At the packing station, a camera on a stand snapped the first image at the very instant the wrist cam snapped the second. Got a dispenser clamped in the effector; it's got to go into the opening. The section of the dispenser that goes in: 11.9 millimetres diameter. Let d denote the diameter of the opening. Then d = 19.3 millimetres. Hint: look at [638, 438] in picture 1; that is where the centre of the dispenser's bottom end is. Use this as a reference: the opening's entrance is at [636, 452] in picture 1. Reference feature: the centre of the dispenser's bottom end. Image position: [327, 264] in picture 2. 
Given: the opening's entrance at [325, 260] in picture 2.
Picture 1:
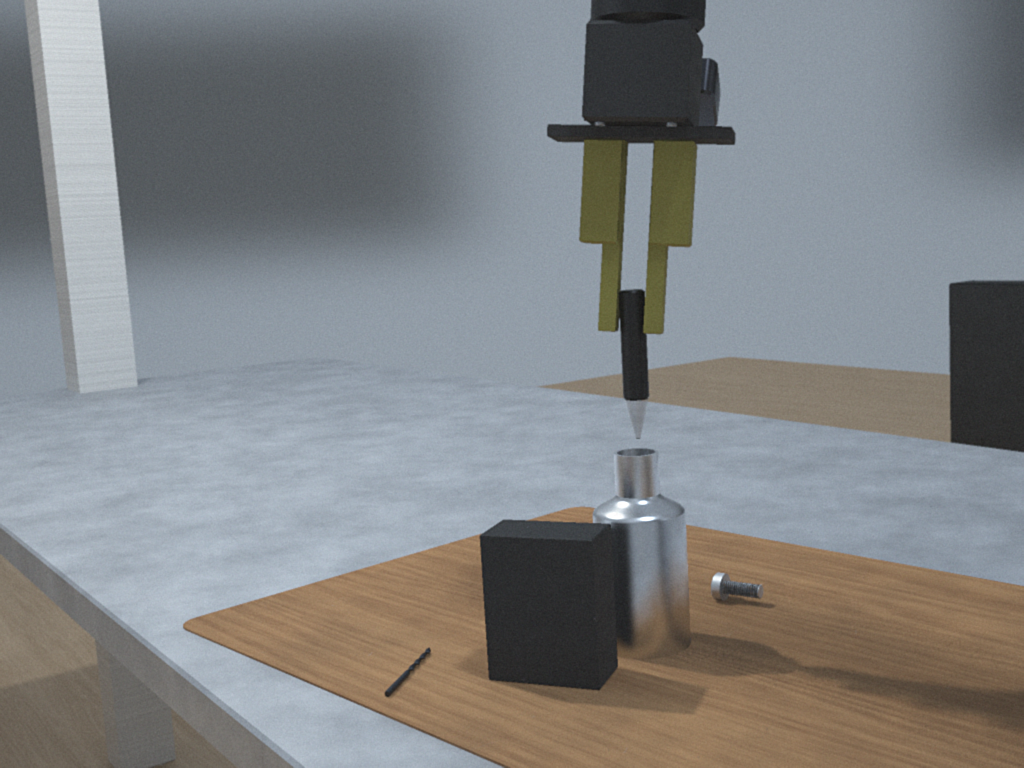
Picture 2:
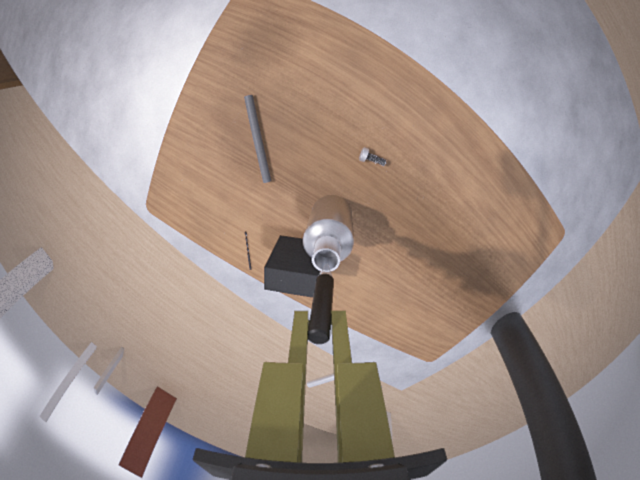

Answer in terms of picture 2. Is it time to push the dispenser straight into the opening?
Yes. It's lined up and straight, so guide it straight in.
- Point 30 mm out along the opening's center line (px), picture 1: [633, 393]
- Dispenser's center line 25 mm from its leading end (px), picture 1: [635, 389]
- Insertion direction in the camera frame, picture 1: [0.06, 0.99, 0.13]
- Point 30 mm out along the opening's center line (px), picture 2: [323, 283]
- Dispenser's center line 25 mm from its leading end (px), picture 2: [324, 284]
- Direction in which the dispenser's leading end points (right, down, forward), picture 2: [0.09, -0.46, 0.88]
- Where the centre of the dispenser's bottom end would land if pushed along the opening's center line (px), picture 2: [327, 259]
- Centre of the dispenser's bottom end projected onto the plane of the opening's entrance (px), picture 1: [638, 452]
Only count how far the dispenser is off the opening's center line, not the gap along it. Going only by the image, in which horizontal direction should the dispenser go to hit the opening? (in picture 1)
Leftward
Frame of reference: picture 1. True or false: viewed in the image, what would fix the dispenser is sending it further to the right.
False
